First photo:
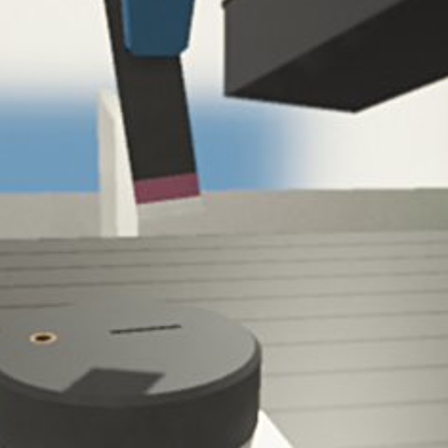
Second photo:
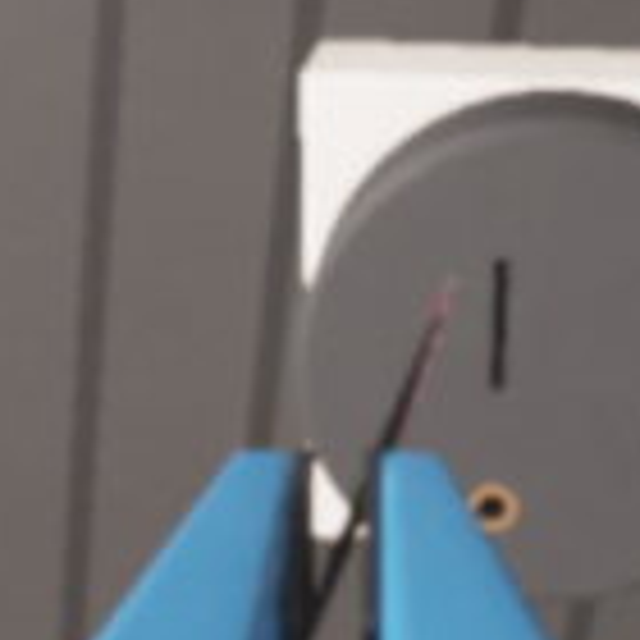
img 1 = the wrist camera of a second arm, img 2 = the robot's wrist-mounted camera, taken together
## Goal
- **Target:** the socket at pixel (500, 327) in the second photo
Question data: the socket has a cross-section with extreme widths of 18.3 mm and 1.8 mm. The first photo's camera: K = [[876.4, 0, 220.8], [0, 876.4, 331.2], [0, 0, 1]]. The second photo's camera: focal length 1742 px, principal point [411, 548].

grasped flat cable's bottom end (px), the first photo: [170, 215]
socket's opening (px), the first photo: [145, 329]
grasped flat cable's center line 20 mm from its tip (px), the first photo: [158, 137]
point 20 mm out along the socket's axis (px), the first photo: [145, 254]
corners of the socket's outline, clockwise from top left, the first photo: [110, 331], [178, 325], [180, 327], [111, 333]
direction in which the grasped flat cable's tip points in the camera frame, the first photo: [0.13, 0.96, 0.25]
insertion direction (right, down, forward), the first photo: [-0.02, 0.94, 0.35]
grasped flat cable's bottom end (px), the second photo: [434, 338]
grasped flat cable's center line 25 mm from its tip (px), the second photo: [387, 446]
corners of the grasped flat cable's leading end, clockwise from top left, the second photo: [451, 275], [456, 277], [417, 398], [413, 397]
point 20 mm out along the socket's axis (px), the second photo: [496, 384]
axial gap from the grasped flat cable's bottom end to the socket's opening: 27.9 mm
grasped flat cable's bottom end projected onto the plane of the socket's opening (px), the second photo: [446, 264]
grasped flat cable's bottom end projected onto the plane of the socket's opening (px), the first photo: [170, 317]
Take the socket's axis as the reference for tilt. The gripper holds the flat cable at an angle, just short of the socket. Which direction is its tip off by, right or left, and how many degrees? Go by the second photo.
Right, 7.3 degrees
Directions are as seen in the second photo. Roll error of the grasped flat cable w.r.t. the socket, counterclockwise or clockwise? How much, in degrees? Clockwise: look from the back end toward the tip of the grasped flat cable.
15.2° clockwise
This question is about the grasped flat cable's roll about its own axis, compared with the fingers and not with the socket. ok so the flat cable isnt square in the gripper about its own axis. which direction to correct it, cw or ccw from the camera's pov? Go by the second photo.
ccw
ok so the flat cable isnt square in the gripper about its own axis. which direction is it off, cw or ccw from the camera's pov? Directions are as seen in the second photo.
cw
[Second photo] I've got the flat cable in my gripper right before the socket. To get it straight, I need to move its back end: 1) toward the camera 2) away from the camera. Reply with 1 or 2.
1
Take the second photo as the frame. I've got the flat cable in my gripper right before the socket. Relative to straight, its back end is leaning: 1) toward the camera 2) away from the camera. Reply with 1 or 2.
2
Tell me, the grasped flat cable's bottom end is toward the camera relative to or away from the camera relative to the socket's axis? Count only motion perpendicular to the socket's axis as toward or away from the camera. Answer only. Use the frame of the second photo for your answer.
toward
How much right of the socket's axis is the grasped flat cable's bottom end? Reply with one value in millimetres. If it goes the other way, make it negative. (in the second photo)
-7.9
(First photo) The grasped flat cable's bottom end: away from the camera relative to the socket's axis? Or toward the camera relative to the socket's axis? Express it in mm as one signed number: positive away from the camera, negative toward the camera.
9.1
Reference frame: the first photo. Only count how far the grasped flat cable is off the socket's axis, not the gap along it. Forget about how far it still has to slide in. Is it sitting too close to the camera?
No
